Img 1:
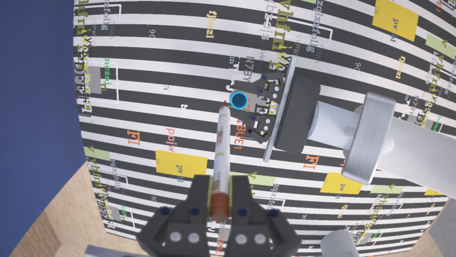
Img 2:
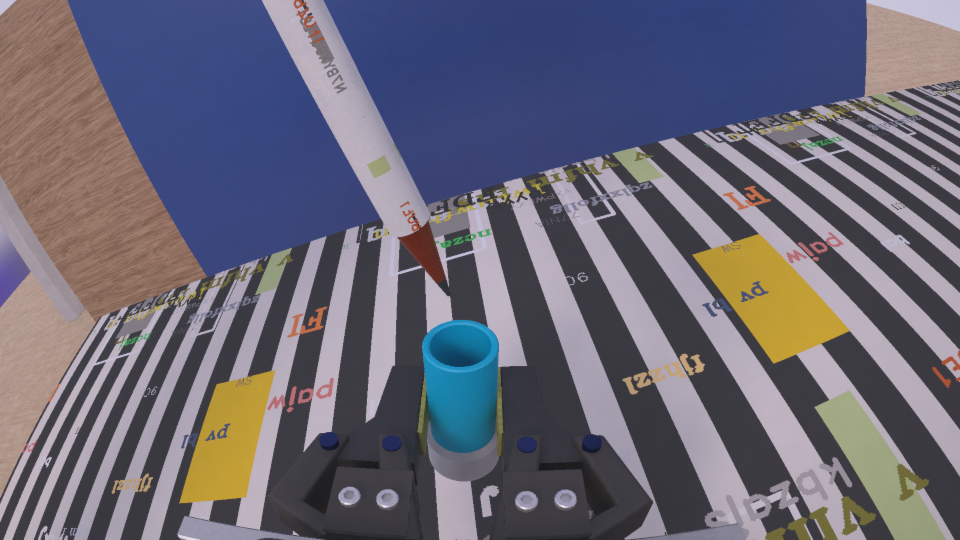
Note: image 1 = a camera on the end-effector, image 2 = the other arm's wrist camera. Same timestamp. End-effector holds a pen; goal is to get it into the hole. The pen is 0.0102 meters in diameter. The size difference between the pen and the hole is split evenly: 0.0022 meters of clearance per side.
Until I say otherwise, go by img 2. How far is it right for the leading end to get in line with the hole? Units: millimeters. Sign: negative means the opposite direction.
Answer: 2.3
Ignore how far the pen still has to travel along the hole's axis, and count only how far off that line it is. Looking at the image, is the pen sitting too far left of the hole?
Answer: Yes
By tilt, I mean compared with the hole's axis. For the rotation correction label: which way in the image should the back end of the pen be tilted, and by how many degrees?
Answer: Right, 20.6°
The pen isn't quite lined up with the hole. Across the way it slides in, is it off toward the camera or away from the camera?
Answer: away
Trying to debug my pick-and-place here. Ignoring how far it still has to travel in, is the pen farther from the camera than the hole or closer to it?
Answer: Farther
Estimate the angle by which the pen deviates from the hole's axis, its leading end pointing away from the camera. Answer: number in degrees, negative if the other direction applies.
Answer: 4.0
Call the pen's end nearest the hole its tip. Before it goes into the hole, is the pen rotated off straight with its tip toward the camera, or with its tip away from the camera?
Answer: It's rotated with its tip away from the camera.
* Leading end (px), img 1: (225, 100)
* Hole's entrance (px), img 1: (239, 100)
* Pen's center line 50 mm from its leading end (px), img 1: (223, 126)
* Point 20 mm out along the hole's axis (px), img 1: (239, 101)
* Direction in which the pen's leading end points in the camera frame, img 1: [0.01, -0.52, 0.85]
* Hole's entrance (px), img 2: (460, 343)
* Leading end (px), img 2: (449, 295)
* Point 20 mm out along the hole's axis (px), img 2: (458, 274)
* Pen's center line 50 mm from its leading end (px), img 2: (356, 123)
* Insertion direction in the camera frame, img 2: [0.00, 0.82, 0.57]
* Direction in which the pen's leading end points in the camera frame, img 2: [0.34, 0.72, 0.60]
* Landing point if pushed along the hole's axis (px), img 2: (449, 307)
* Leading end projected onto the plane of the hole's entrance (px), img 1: (225, 100)
